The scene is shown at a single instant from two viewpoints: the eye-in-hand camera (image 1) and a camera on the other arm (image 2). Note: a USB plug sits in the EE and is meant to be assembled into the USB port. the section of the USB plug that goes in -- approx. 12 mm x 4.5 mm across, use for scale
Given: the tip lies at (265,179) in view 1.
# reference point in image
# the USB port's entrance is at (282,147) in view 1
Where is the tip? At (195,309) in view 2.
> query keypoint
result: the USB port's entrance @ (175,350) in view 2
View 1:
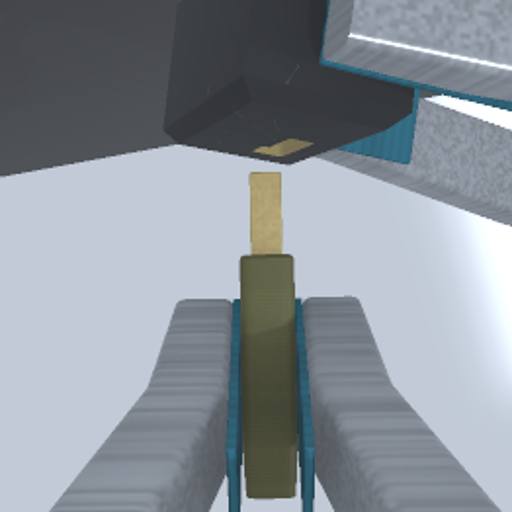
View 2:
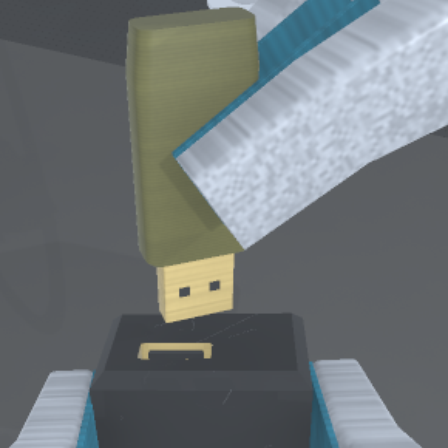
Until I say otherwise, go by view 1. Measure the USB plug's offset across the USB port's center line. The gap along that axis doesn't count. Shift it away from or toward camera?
Away
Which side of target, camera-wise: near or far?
Near.
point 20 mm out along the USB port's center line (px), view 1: (268,275)
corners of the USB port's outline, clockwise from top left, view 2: (141,343), (212,343), (210,358), (137,358)
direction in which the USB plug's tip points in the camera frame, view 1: [-0.02, -1.00, 0.04]
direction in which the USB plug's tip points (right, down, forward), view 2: [0.04, 0.76, 0.65]
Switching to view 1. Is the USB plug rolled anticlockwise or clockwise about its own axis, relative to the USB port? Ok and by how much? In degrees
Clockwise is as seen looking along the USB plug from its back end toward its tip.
anticlockwise, 23°
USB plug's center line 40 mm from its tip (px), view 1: (270,448)
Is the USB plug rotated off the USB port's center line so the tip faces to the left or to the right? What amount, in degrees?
left, 7°
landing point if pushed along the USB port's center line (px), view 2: (197,340)
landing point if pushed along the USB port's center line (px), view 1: (269,139)
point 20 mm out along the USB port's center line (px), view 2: (167,242)
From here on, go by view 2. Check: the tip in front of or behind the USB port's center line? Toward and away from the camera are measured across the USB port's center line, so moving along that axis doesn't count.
behind
